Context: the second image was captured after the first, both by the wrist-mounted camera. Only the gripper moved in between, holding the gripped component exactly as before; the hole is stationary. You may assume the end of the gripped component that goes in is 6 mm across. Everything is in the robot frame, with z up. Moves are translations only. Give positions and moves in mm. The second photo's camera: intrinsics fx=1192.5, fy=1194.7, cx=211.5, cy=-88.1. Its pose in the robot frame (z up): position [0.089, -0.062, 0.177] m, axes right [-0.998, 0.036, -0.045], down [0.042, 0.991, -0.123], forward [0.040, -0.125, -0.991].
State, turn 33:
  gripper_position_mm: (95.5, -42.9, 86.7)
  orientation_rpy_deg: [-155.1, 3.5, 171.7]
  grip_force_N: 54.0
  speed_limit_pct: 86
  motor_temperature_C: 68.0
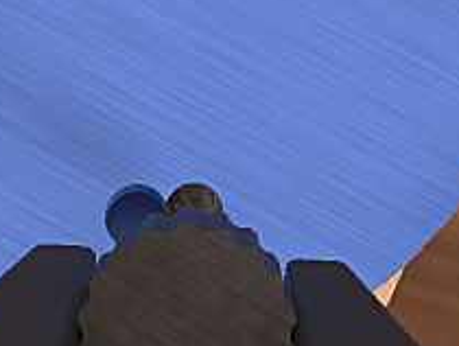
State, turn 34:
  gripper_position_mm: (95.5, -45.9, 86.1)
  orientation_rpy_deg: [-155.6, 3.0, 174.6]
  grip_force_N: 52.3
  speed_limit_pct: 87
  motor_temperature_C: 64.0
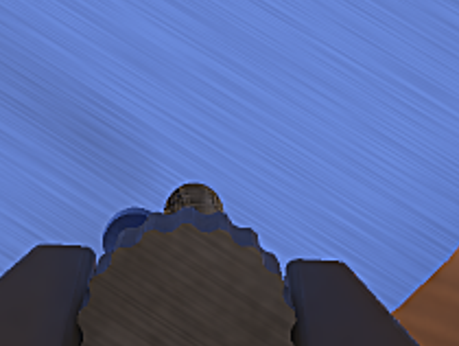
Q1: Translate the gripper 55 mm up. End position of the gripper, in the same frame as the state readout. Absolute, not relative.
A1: (95.5, -45.9, 141.1)
